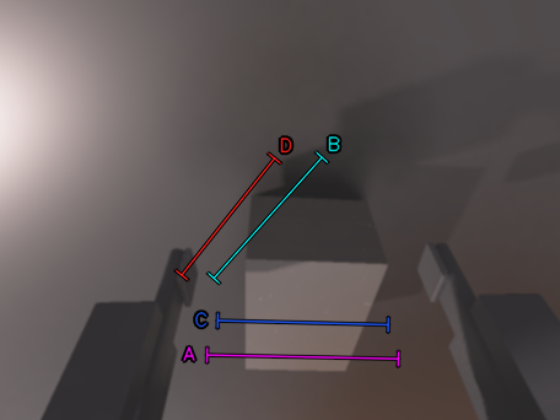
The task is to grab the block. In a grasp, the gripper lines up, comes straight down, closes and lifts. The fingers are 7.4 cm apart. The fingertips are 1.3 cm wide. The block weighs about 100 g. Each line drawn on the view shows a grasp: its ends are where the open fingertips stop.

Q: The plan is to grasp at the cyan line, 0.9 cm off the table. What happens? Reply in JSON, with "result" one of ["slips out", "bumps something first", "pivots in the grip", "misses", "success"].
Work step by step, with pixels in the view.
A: Open fingertips: (213, 278) and (321, 157)
Way in: clear.
The fingers overlap it by 2.5 cm from their tips.
They meet a corner or a slope.
That's too steep for friction to hold.
Answer: {"result": "slips out"}
